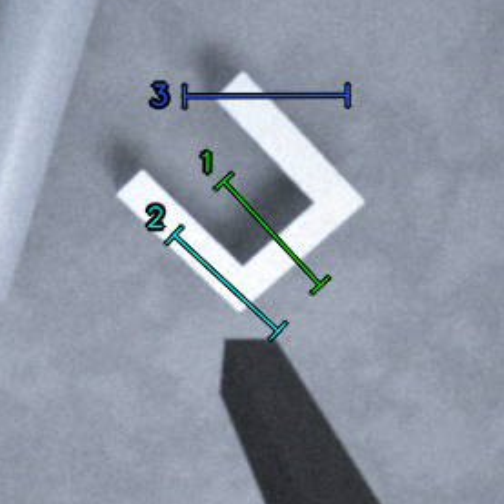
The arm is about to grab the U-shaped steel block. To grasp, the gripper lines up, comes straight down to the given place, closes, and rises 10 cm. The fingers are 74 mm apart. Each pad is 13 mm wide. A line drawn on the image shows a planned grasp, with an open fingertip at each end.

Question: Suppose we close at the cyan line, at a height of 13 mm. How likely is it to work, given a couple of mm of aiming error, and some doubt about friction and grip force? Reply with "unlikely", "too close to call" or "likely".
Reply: unlikely
